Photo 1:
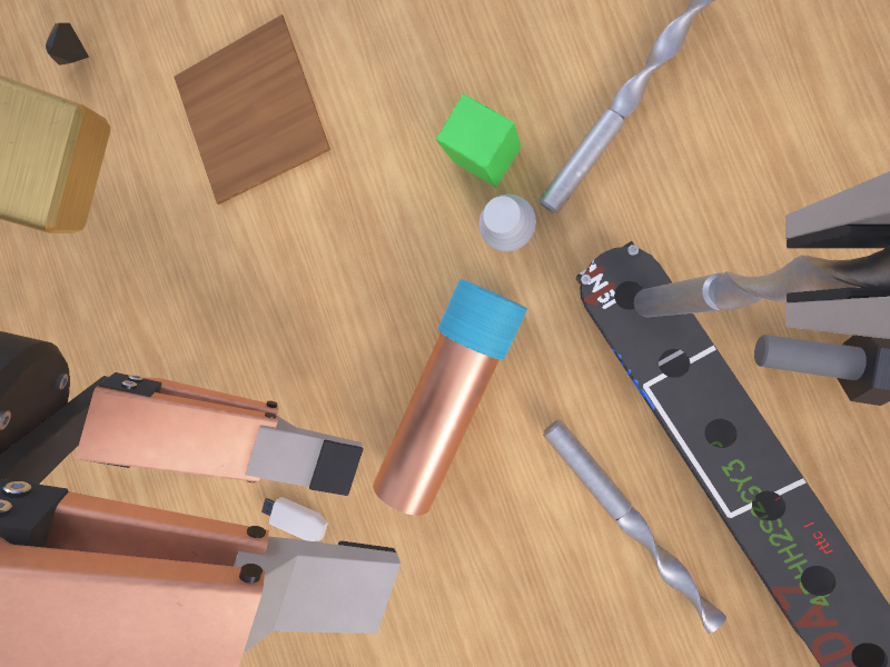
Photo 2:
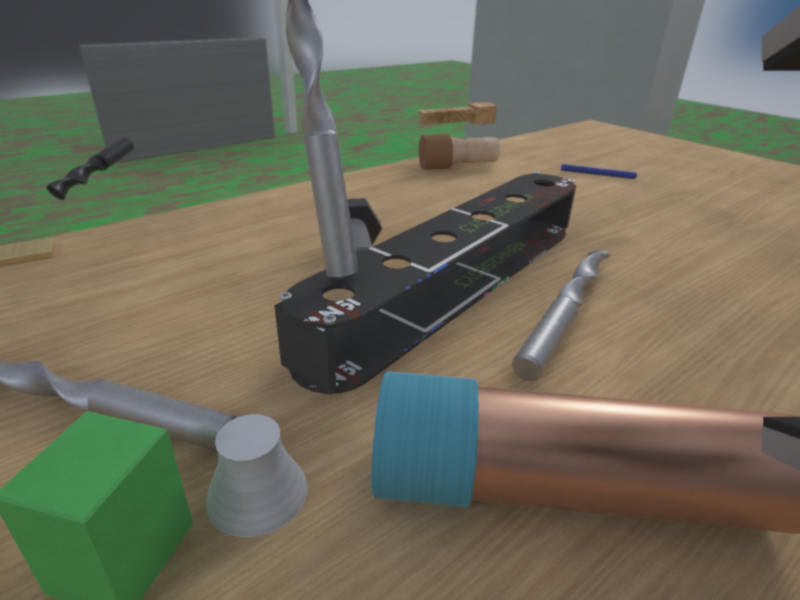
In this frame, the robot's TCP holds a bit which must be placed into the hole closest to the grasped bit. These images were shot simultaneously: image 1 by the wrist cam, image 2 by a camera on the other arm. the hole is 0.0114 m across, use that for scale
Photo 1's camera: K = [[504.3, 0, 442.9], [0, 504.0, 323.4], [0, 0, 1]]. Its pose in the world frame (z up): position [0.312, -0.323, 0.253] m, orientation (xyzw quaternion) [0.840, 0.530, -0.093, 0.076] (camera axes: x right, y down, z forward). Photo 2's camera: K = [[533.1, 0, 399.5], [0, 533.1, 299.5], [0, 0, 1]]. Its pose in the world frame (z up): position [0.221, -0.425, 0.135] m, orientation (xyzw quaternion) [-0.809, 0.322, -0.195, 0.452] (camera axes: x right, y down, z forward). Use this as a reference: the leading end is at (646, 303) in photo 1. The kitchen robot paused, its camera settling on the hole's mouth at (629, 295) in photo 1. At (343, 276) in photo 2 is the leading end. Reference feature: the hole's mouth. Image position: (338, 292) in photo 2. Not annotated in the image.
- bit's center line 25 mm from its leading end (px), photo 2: (331, 204)
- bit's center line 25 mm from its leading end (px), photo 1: (680, 297)
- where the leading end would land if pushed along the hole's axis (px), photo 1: (645, 303)
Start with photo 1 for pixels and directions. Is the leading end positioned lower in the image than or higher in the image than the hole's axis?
lower
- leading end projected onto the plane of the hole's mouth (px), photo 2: (343, 282)
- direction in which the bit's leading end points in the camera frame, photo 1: [-0.06, 0.03, 1.00]
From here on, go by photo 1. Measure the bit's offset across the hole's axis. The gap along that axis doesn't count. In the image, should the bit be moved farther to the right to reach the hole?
No
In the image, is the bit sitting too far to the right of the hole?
Yes
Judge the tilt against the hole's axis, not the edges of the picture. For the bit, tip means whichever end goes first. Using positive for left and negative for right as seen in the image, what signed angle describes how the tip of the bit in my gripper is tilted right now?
17°
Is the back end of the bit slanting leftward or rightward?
It slants rightward.
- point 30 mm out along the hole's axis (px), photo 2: (335, 209)
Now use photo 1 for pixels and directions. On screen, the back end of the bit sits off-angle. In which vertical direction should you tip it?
Down
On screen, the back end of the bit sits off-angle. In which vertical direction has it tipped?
Up
